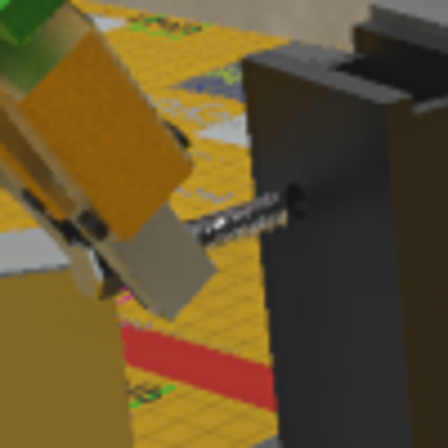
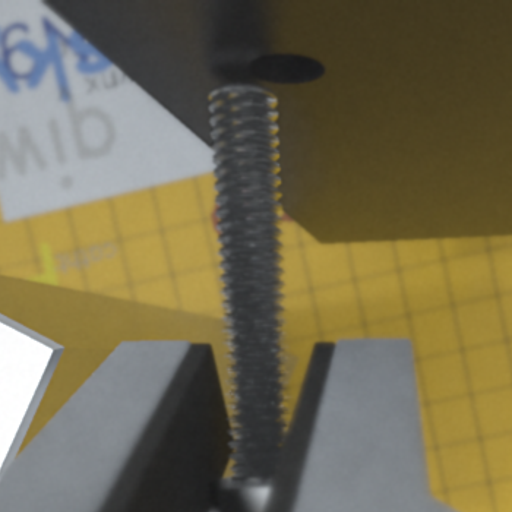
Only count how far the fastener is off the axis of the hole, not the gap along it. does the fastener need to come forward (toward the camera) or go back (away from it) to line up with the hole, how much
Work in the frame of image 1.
forward, 4.2 mm
